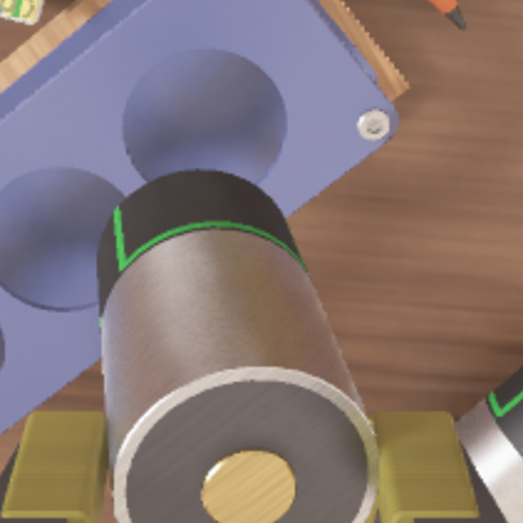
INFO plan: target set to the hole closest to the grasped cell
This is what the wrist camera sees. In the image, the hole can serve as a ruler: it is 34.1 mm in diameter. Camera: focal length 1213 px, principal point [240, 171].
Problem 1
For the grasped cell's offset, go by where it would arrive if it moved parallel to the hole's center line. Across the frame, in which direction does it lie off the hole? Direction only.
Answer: left

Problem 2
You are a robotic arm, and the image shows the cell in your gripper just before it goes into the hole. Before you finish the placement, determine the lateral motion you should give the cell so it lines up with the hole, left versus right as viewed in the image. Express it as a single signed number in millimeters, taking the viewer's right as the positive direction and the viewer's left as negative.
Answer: +4.1 mm

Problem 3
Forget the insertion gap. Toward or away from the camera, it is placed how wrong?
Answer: Too far away from the camera

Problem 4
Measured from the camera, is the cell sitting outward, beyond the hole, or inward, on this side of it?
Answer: Outward

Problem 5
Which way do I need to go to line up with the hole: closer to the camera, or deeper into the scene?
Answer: Closer to the camera.

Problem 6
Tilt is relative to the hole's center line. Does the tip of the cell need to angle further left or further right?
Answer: Further right

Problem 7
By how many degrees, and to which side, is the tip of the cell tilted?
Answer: 4° to the left
